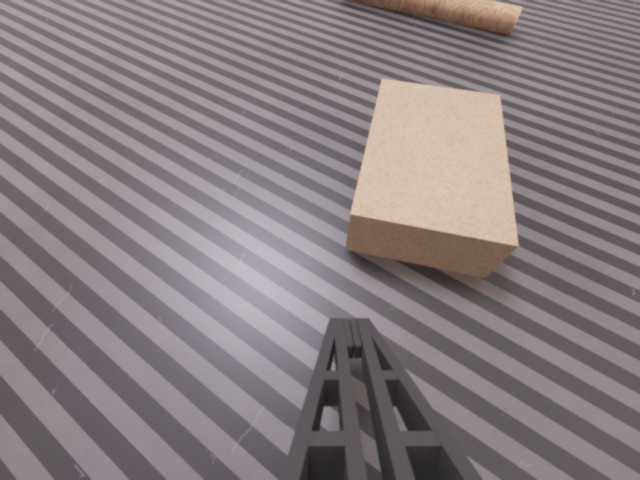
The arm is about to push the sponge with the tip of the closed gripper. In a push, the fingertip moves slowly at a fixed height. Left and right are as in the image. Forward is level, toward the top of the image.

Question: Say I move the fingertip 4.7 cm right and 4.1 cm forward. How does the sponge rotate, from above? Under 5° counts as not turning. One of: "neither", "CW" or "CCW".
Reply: CCW

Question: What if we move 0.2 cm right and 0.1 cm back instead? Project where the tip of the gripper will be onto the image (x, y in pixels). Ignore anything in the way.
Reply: (354, 327)
